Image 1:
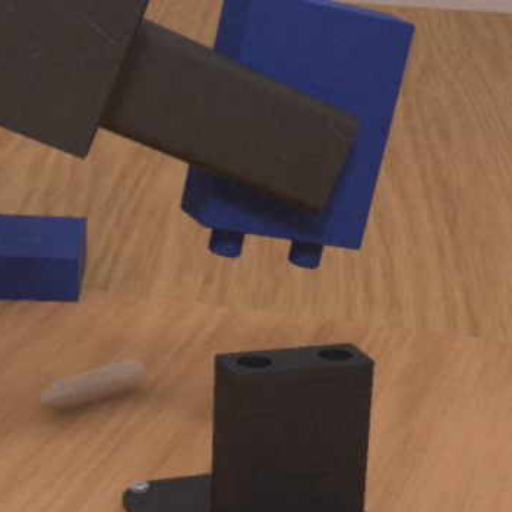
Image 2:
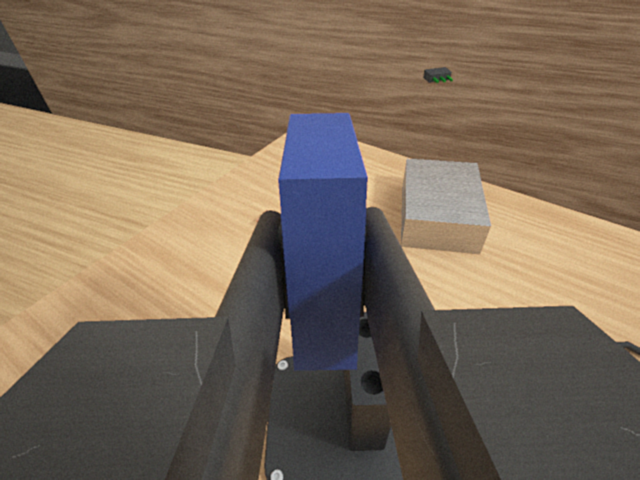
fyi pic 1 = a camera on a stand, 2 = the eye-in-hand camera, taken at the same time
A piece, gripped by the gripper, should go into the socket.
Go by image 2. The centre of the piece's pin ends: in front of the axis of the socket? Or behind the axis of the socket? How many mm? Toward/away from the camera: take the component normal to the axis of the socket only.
4 mm in front
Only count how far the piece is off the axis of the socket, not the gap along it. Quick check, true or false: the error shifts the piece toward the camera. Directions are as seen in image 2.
True
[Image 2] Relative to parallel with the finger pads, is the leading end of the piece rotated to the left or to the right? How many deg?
1° left
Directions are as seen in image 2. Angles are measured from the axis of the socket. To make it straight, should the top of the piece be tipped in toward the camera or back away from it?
It should be tipped 11 degrees in toward the camera.
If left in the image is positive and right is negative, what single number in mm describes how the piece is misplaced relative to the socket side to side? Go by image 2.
+15 mm
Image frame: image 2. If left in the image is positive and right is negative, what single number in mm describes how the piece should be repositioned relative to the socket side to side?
-15 mm
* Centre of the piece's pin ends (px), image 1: [263, 259]
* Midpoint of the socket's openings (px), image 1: [295, 358]
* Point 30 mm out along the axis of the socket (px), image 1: [301, 232]
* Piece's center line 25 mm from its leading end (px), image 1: [287, 154]
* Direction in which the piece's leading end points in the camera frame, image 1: [-0.24, 0.91, 0.34]
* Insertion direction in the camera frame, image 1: [-0.07, 0.91, 0.41]
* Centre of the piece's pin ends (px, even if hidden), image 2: [323, 330]
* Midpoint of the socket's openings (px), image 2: [369, 353]
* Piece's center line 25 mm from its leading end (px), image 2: [322, 265]
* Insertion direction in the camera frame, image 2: [0.03, 0.71, 0.70]
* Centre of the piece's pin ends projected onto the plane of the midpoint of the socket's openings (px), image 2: [325, 361]
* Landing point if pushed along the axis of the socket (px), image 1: [260, 338]
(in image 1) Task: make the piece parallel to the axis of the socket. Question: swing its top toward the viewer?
Yes
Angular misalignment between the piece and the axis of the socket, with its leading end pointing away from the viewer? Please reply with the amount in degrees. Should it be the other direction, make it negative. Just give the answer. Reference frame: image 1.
-4
